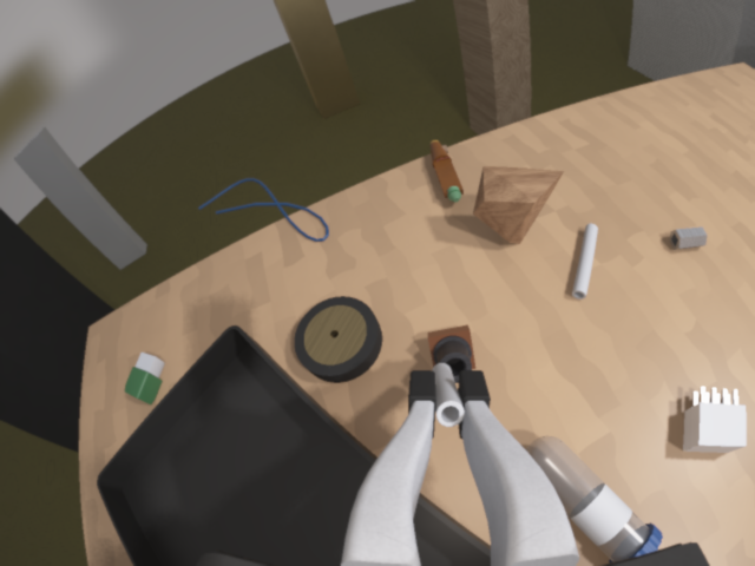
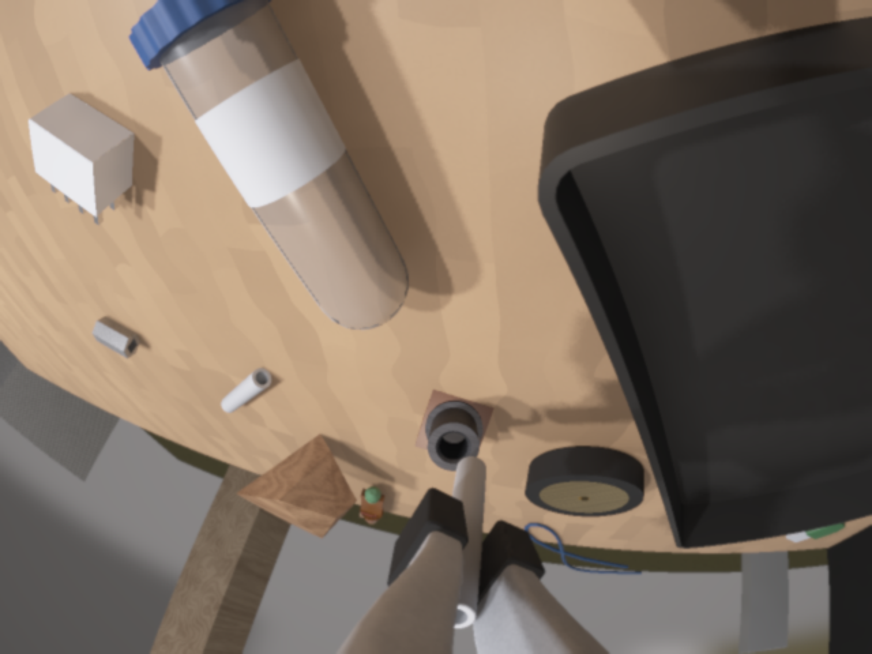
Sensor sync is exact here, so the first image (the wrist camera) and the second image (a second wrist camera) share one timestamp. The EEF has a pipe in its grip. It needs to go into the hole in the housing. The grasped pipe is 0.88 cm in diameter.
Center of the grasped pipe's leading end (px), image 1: [441, 372]
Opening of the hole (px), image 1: [455, 368]
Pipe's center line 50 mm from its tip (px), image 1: [449, 409]
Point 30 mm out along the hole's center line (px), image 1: [460, 397]
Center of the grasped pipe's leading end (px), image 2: [471, 469]
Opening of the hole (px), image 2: [453, 447]
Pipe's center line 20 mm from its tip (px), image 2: [466, 510]
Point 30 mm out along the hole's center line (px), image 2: [452, 491]
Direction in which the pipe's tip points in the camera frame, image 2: [0.14, -0.24, 0.96]
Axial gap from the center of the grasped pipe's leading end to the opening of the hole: 7 mm
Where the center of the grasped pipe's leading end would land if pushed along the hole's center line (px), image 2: [471, 460]
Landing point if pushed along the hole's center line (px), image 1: [440, 366]
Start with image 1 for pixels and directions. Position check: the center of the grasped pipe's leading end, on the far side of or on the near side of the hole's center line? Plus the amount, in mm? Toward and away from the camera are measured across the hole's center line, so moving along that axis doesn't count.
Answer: Near side, 2 mm
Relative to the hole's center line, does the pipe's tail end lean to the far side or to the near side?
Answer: Near side
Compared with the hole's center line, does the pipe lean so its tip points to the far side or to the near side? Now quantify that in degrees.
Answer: Far side, 10 degrees
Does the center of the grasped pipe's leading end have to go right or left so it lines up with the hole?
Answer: Right
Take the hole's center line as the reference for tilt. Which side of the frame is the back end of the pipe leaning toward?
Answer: Right
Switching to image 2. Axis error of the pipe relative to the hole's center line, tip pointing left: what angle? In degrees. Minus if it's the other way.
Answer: -5
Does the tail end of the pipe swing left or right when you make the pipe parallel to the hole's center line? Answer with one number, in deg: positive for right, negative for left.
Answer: 5
